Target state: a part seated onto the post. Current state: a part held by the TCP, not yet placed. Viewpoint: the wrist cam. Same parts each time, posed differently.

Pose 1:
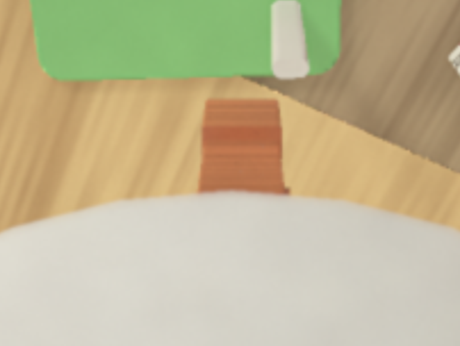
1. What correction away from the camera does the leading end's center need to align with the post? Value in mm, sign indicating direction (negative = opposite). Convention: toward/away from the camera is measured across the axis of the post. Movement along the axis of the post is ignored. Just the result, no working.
-8.5
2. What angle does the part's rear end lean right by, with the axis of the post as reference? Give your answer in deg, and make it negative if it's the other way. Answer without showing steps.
1

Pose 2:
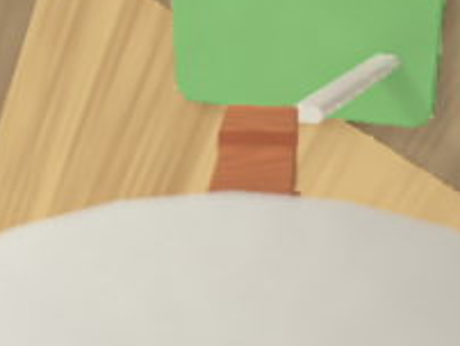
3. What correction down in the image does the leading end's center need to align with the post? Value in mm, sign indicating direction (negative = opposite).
2.3
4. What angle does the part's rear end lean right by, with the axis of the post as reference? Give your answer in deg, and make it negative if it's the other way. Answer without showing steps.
21

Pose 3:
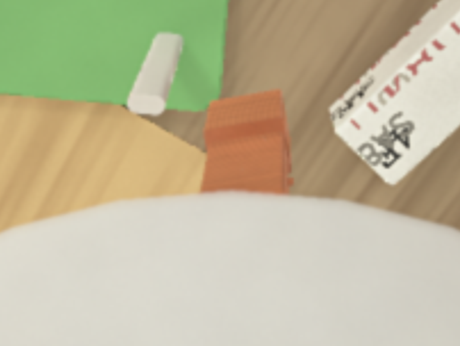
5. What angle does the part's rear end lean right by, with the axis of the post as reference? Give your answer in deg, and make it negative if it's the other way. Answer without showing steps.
-1

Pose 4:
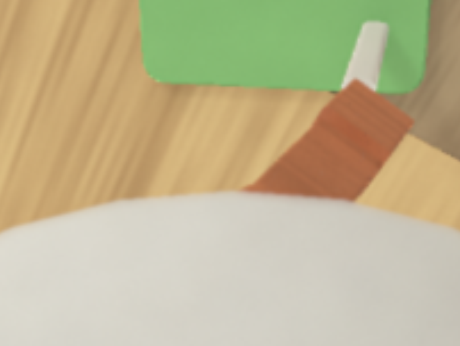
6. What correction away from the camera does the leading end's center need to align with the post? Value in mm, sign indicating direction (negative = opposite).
1.0
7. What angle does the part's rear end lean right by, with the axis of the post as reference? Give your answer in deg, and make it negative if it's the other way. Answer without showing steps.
-11

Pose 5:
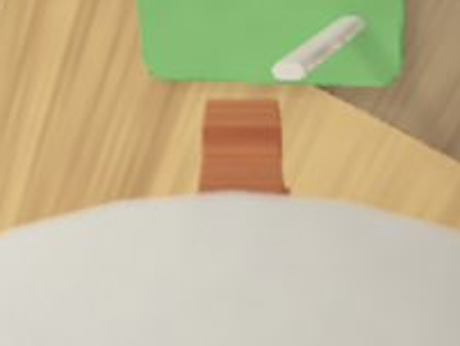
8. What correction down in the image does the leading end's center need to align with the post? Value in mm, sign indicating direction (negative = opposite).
-3.2
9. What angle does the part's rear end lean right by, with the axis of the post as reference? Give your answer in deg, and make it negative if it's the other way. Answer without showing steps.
19

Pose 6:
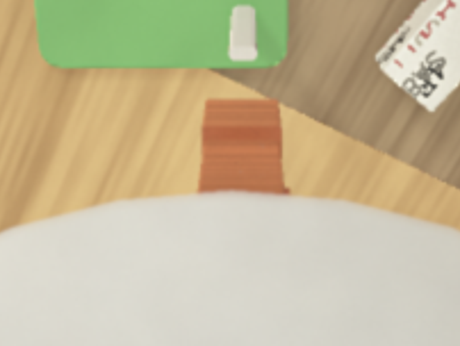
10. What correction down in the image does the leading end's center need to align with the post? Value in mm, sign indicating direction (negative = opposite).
0.0
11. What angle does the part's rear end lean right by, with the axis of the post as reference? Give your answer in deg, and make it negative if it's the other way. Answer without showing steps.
0

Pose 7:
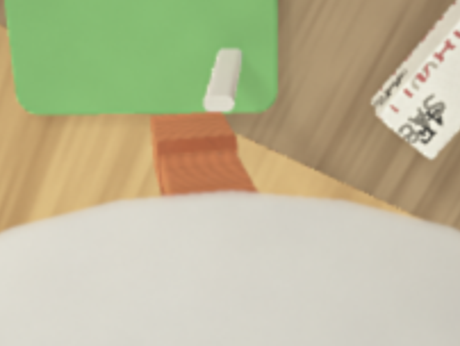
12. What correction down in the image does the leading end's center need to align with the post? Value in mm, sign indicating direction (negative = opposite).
3.2
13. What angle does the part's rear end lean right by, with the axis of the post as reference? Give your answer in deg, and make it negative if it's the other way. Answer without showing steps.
11

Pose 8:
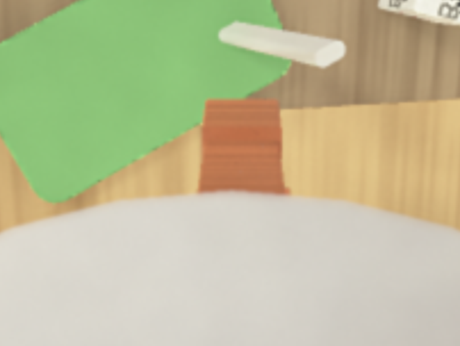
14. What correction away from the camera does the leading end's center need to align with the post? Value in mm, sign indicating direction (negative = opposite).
17.8
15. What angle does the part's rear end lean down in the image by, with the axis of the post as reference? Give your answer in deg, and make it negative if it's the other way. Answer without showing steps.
13
